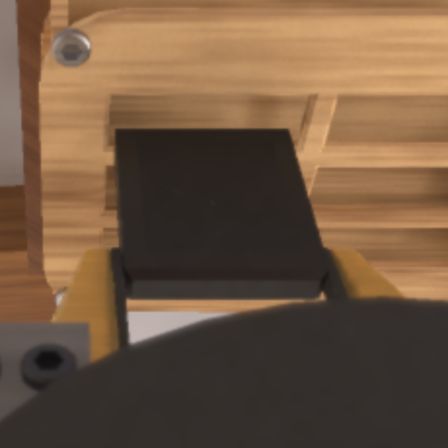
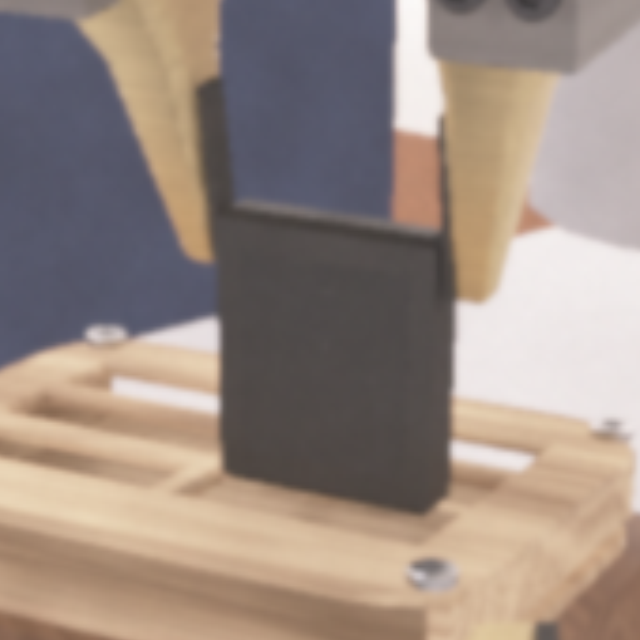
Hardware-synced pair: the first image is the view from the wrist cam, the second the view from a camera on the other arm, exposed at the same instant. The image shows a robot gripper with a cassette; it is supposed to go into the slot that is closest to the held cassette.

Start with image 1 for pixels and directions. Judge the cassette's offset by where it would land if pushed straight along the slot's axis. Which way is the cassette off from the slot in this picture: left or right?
left

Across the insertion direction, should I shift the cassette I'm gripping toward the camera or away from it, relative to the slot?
I should shift it toward the camera.

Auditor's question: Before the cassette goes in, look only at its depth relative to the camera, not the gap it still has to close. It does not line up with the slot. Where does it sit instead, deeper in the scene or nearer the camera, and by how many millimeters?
Deeper in the scene, 2.5 mm

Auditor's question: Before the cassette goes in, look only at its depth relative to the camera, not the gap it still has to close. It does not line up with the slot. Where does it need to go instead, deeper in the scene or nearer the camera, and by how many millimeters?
Nearer the camera, 2.5 mm
